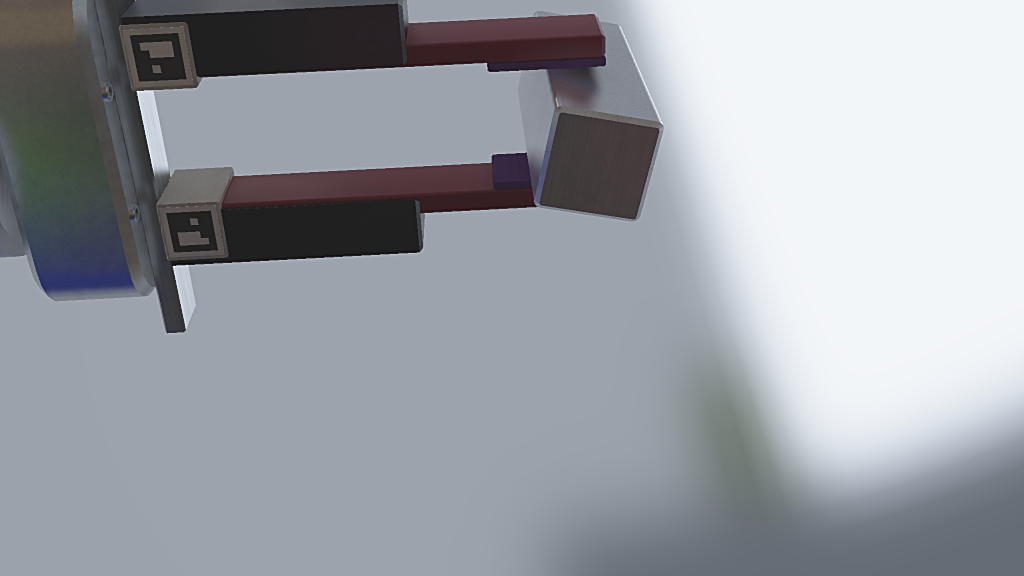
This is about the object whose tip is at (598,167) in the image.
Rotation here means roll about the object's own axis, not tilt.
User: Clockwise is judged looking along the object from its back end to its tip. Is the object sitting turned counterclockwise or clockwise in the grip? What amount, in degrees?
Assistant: 13° counterclockwise

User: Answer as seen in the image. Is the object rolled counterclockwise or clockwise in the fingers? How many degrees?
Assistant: 13° clockwise

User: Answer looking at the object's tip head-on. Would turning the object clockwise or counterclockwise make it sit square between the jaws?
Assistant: Counterclockwise

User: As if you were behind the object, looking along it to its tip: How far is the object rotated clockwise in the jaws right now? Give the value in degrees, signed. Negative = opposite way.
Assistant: -13
